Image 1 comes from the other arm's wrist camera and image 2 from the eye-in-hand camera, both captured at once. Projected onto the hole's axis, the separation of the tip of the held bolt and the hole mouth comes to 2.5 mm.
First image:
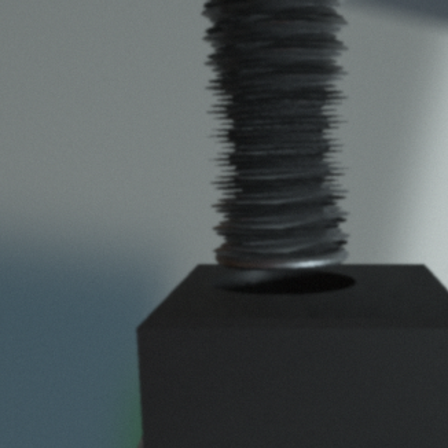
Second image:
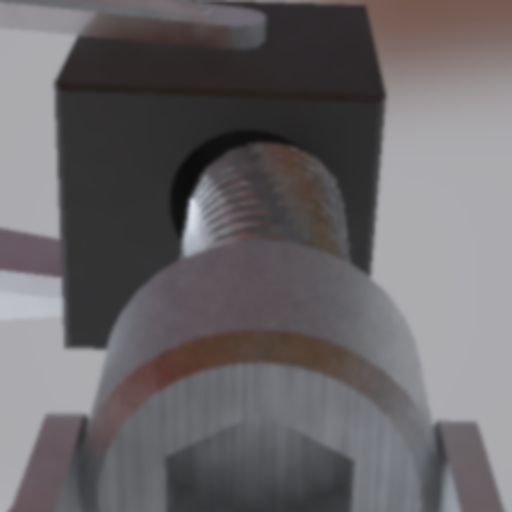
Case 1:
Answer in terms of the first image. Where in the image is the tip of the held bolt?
(282,260)
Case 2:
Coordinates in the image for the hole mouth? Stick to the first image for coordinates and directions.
(283,281)
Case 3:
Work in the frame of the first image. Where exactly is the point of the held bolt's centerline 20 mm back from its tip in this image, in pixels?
(277,117)
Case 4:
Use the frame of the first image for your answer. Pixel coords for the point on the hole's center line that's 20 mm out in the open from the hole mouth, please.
(281,136)
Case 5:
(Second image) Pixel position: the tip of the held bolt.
(266,212)
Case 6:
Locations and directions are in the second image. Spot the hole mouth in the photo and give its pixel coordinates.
(248,205)
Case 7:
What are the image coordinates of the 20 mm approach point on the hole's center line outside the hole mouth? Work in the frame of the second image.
(245,273)
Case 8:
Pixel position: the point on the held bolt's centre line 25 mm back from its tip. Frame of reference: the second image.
(264,298)
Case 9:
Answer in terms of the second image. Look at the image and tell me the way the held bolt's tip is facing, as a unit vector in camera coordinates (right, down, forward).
[0.02, -0.43, 0.90]
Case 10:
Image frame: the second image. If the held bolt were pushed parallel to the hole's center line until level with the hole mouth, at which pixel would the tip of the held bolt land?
(266,204)
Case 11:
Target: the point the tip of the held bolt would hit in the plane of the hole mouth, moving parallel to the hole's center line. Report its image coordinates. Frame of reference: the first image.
(282,278)
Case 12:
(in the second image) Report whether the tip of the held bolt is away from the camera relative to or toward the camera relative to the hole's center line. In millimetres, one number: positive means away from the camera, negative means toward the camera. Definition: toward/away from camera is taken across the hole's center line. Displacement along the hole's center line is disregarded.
-0.2
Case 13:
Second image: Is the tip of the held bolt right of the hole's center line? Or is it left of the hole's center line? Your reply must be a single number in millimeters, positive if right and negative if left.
2.3
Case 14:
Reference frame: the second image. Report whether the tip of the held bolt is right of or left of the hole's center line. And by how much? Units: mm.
right, 2.3 mm
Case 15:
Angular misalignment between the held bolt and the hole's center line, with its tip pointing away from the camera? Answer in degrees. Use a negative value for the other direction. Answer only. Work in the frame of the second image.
1
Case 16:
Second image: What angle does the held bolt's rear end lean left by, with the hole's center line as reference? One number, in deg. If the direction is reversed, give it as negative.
0
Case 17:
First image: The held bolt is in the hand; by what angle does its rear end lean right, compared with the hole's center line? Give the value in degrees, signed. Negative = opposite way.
-1
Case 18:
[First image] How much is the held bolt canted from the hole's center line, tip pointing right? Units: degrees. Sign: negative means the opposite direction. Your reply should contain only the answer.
1
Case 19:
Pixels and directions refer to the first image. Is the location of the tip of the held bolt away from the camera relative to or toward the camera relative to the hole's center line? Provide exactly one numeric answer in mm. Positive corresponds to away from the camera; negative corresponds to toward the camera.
2.3
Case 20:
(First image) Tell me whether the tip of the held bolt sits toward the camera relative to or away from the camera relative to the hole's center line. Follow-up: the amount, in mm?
away, 2.3 mm
